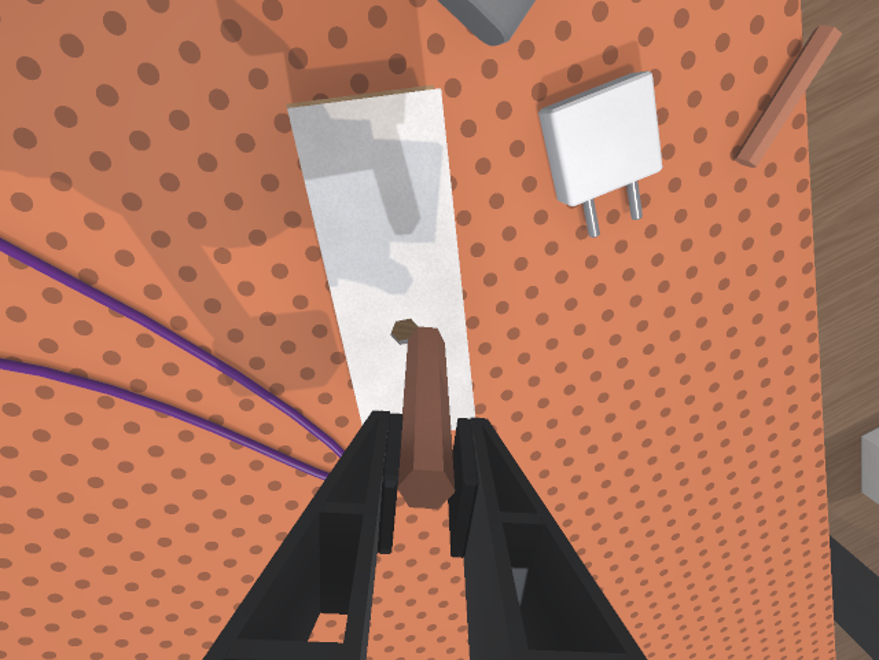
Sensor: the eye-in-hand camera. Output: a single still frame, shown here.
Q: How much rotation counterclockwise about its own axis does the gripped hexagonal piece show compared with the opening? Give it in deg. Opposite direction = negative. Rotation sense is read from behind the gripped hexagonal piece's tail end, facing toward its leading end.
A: -13

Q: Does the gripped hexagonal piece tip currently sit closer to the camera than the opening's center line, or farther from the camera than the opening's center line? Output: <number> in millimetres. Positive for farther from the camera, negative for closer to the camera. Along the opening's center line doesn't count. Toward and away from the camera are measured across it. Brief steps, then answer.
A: Leading end at (426, 341), opening at (405, 331)
Gap along the axis ≈ 30.6 mm
Pushed straight in, it lands at (409, 300)
Its miss has a component of 28.4 px closer to the camera
Scale that way ≈ 2.81 px/mm
Offset = 28.4 / 2.81 = 10.1 mm
Final answer: -10.1

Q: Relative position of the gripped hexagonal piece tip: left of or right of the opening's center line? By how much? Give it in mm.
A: 4.8 mm right

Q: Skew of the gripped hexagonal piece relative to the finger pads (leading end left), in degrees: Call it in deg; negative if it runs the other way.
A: 0

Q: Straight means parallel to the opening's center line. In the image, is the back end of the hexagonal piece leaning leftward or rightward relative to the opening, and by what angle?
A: Leftward, 10°
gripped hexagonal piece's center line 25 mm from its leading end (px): (426, 396)
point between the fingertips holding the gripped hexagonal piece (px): (426, 451)
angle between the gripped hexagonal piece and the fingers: 0 degrees
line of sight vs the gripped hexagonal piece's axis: 28 degrees
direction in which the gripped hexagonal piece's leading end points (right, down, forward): [-0.02, -0.45, 0.89]
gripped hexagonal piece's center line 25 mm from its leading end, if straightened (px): (447, 391)
